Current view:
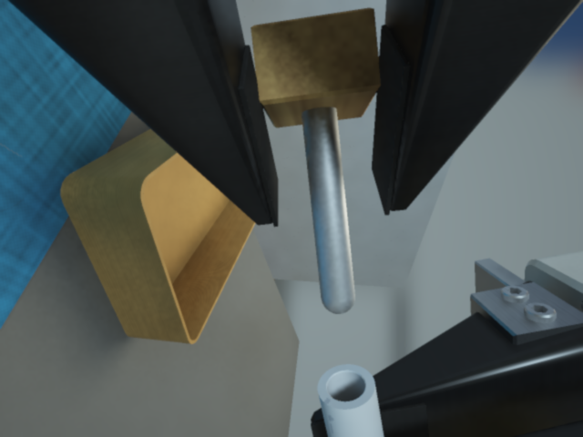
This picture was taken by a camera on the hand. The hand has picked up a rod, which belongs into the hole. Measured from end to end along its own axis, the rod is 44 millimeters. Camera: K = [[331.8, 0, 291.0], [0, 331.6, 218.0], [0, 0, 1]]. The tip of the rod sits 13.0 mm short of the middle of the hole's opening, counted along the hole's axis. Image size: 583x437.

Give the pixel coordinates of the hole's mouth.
(345,385)
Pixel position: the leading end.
(339,312)
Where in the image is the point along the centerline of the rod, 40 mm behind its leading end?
(314,67)
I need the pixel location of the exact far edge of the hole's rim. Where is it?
(343,371)
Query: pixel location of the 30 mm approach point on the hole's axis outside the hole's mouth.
(313,222)
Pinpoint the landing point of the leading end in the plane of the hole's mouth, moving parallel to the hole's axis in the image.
(351,375)
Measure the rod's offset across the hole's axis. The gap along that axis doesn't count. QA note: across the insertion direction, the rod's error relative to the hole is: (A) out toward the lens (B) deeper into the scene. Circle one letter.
B
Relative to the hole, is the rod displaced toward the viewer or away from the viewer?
Away from the viewer
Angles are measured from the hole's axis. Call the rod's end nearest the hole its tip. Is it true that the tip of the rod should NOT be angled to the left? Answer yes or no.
yes
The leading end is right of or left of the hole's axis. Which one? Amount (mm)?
right, 1.3 mm
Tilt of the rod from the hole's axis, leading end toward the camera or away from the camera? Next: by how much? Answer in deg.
toward, 13.2°
